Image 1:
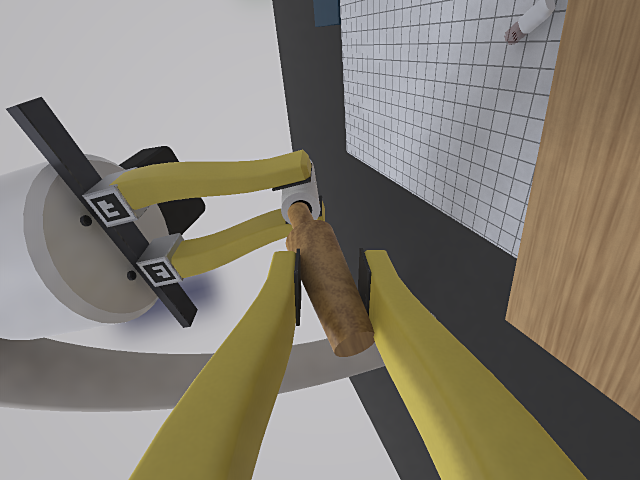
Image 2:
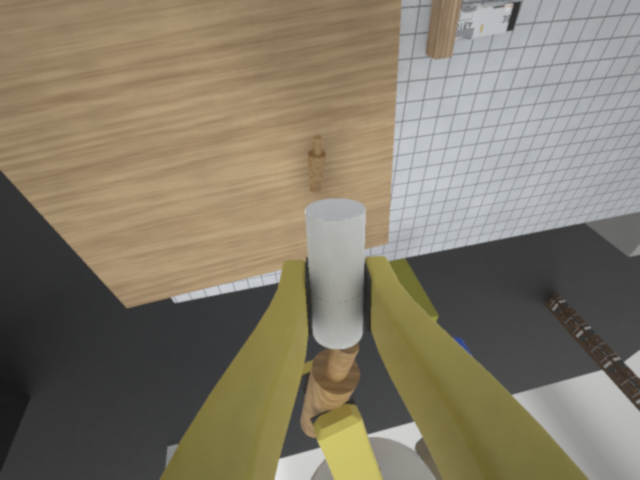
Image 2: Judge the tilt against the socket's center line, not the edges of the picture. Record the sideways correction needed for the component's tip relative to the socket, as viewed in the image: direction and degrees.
Left, 13.9°

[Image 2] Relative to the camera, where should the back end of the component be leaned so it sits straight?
Toward the camera

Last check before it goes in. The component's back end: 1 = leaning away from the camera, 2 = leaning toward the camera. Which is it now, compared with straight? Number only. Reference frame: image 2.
1

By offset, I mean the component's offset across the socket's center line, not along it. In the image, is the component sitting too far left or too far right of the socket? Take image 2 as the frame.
Right

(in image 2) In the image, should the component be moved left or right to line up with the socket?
Left
